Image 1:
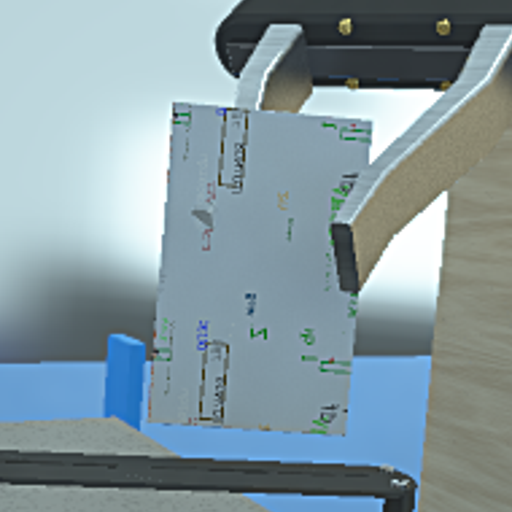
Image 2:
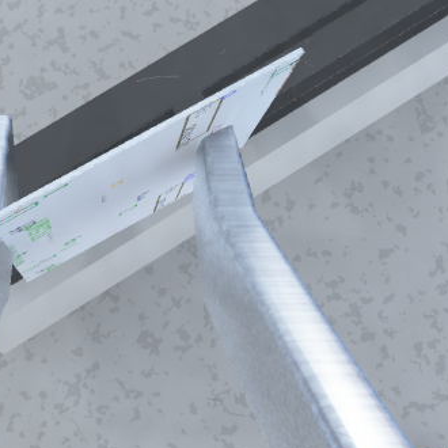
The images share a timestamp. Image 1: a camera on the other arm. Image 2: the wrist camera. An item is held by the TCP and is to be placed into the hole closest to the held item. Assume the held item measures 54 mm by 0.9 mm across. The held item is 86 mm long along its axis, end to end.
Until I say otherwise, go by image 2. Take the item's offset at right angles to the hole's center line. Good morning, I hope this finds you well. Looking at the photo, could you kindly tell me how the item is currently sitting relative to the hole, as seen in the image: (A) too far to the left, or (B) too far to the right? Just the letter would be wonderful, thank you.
B
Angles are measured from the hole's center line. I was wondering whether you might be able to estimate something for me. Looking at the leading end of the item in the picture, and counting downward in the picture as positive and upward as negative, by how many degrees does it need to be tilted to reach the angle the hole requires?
+2°
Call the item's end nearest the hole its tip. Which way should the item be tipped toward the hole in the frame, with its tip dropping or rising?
dropping
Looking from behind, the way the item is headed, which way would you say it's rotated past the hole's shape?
Clockwise.
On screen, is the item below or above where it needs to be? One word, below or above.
below
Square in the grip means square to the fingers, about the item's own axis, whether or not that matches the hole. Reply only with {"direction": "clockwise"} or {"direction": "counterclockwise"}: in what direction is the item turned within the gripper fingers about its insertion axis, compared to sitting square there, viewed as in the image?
{"direction": "counterclockwise"}
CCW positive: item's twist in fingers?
+29°
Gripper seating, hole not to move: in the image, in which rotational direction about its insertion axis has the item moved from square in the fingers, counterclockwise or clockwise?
Counterclockwise
